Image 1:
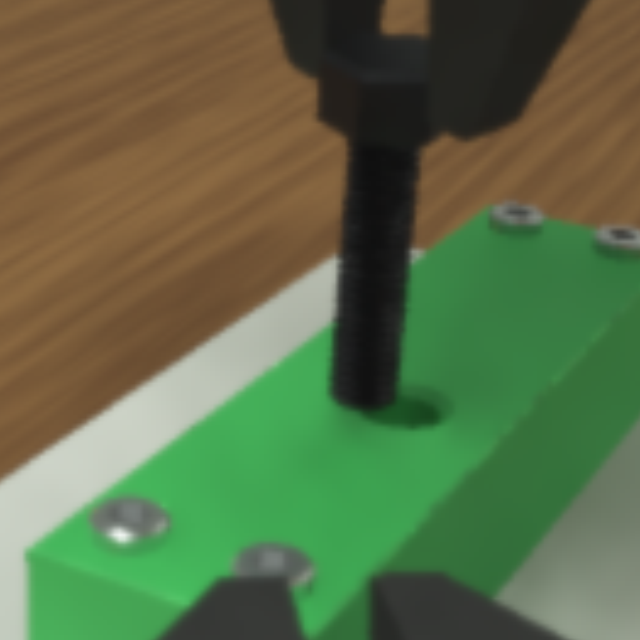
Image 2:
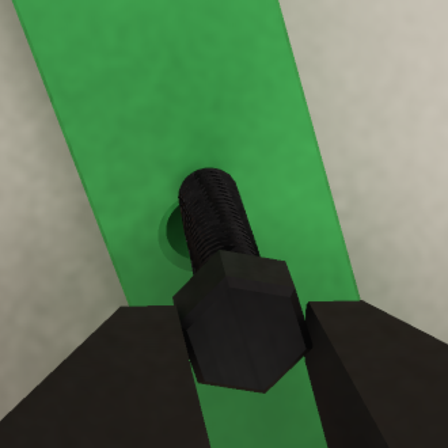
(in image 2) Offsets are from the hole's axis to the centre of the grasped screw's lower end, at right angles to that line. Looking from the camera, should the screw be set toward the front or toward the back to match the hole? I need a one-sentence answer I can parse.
It should be set toward the back.

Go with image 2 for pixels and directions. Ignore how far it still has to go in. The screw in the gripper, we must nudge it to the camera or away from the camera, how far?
Away from the camera, 5 mm.

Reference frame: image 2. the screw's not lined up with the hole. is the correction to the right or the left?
to the left

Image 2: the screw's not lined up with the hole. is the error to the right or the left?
to the right

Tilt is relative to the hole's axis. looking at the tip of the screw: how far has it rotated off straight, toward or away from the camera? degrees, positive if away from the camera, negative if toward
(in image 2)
+5°

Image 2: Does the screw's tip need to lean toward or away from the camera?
It needs to lean toward the camera.

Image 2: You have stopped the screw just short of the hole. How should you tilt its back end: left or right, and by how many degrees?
Right, 2°
